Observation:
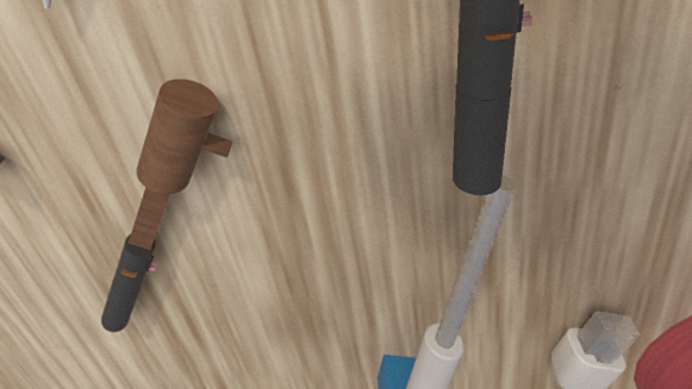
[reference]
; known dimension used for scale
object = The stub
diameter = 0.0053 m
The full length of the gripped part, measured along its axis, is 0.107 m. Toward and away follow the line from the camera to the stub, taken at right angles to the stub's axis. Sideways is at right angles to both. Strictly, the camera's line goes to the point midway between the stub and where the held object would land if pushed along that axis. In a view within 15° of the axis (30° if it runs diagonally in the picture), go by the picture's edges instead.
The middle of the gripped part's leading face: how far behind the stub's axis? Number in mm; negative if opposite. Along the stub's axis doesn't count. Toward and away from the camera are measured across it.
-6.1

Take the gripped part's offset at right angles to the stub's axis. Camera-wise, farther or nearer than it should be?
Nearer

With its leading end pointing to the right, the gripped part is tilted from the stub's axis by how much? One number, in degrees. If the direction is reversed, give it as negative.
10

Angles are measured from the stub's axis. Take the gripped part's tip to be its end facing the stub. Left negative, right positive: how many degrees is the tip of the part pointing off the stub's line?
10°
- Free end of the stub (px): (503, 182)
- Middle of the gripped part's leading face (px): (476, 180)
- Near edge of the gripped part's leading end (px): (471, 195)
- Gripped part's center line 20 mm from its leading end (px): (482, 101)
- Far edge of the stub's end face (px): (505, 176)
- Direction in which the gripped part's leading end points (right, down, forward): [0.13, 0.86, 0.50]
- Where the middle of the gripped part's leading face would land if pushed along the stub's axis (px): (473, 189)
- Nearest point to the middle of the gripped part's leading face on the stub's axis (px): (507, 173)
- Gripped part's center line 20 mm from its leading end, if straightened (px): (502, 102)
